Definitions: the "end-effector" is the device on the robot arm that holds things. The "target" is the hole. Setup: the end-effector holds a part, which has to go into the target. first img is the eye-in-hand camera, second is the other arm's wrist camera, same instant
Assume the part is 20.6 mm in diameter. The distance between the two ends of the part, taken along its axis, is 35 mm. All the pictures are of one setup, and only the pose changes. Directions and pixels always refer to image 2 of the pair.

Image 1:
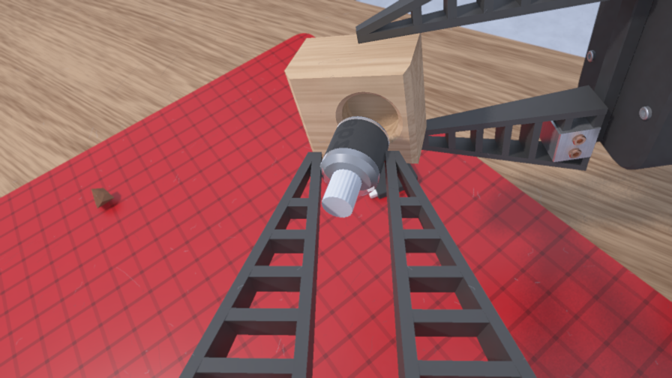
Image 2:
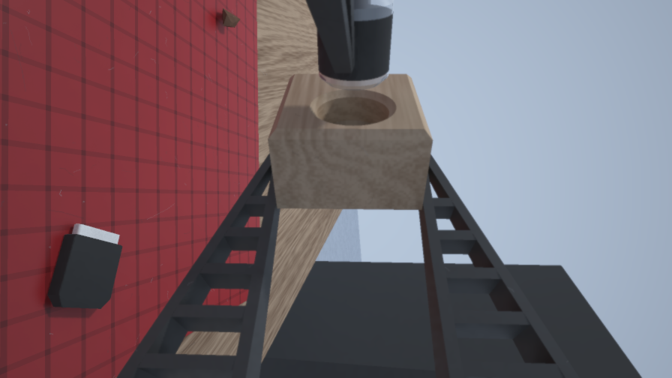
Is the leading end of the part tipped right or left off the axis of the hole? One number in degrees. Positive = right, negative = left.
0.0

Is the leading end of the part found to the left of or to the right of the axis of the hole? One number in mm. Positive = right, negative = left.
0.0
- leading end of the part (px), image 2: (353, 79)
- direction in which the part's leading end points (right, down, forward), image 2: [0.01, 0.80, 0.60]

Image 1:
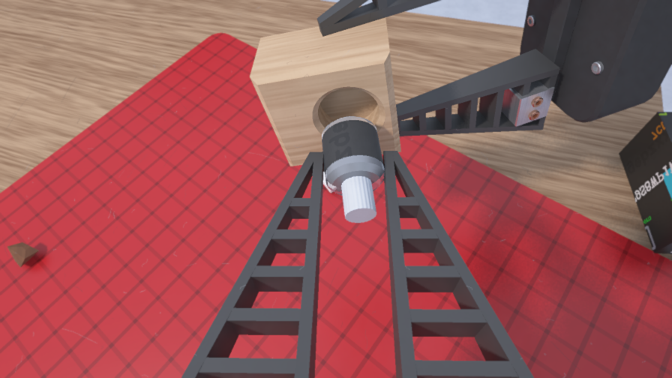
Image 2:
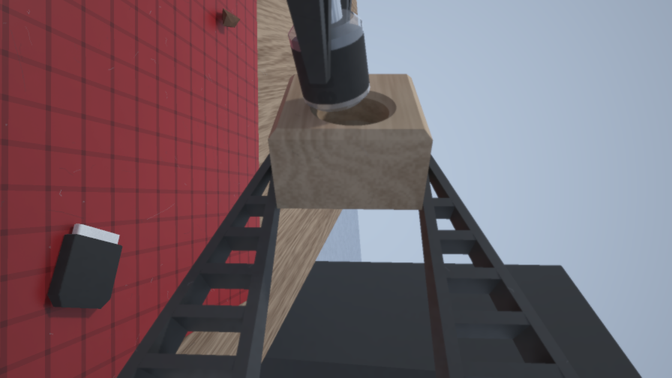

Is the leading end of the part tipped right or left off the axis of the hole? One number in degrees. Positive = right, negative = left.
8.7

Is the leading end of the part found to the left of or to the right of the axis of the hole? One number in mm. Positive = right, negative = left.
-4.8
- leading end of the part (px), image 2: (337, 97)
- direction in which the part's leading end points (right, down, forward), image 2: [0.16, 0.74, 0.65]

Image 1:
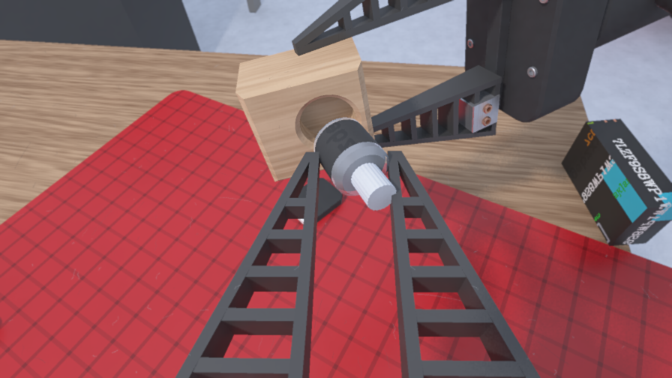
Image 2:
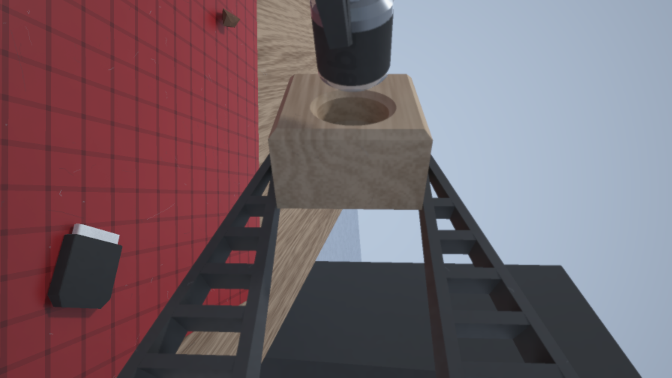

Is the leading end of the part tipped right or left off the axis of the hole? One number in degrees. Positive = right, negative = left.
2.2

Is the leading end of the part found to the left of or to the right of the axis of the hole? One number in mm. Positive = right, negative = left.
0.1
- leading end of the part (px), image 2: (353, 73)
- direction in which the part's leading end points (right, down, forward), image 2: [0.06, 0.60, 0.80]

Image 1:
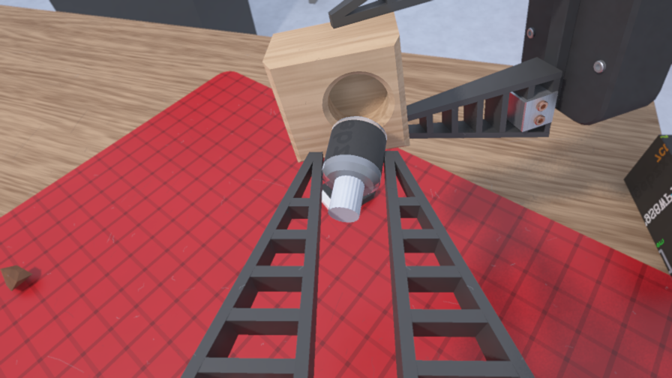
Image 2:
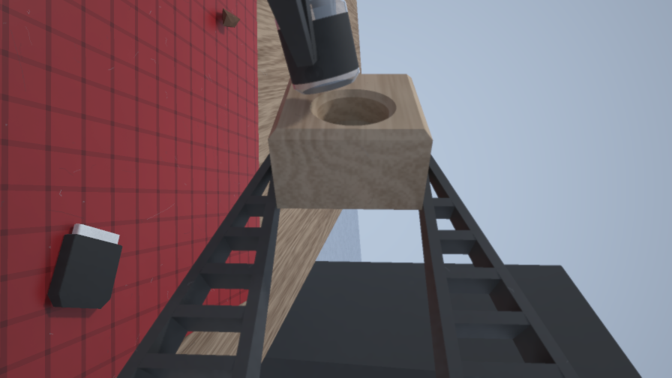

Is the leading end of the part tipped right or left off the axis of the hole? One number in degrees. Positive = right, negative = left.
12.7

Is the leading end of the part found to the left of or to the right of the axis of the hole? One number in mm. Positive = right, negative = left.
-7.6
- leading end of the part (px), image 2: (328, 86)
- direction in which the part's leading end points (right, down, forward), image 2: [0.23, 0.89, 0.40]

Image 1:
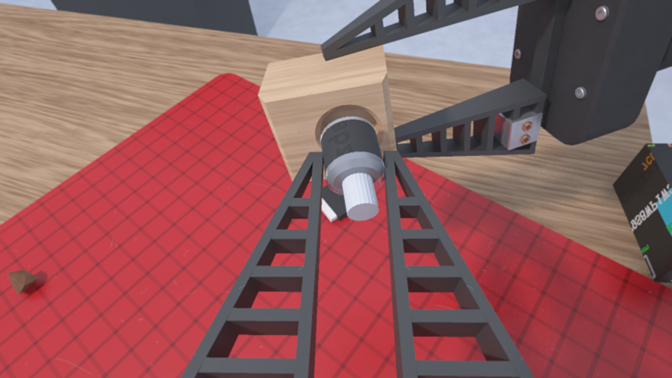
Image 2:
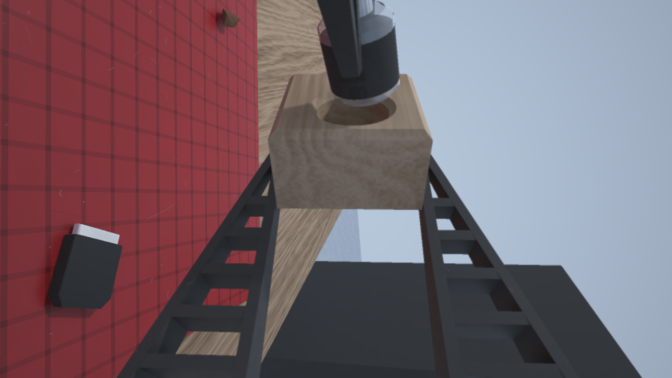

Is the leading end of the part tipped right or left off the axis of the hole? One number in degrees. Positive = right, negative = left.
10.2

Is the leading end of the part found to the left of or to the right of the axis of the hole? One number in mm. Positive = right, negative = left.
3.9
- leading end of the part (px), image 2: (366, 91)
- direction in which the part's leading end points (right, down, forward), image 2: [0.20, 0.71, 0.67]

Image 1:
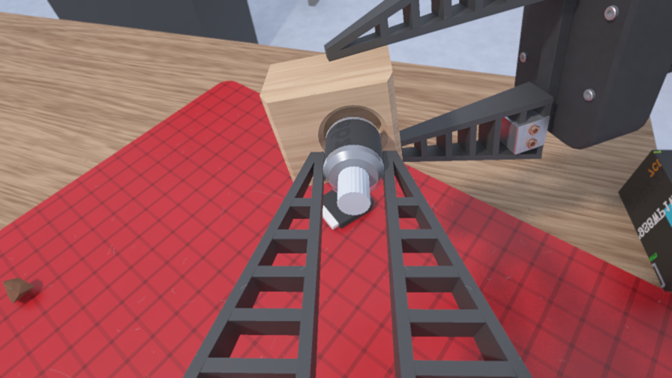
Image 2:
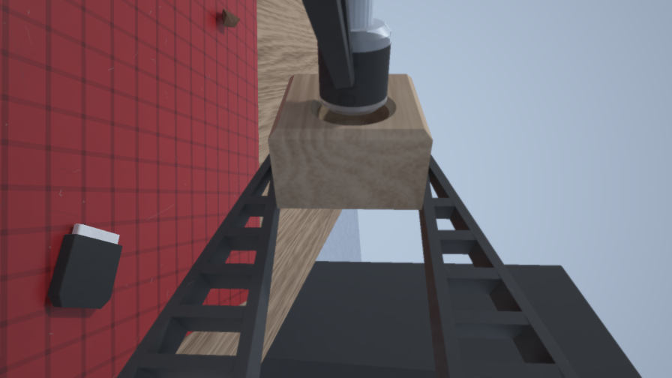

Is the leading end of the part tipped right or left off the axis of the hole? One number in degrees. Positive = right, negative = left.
0.0

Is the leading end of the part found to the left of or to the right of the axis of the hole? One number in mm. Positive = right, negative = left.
0.0
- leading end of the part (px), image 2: (353, 103)
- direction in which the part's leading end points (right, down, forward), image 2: [0.01, 0.80, 0.60]
